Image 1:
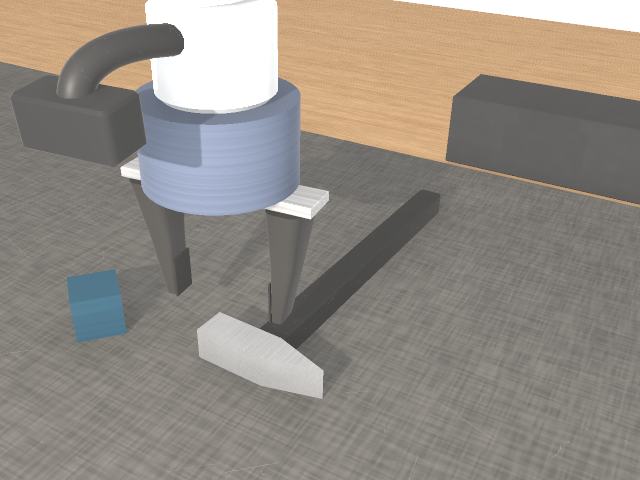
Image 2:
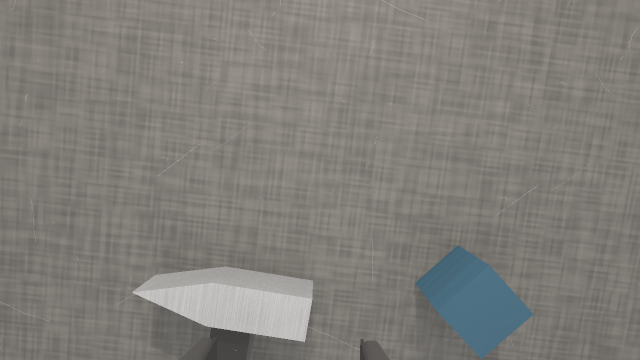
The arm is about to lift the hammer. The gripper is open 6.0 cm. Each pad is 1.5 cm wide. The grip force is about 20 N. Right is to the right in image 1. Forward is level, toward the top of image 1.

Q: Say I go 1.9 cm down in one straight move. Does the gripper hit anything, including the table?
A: Yes
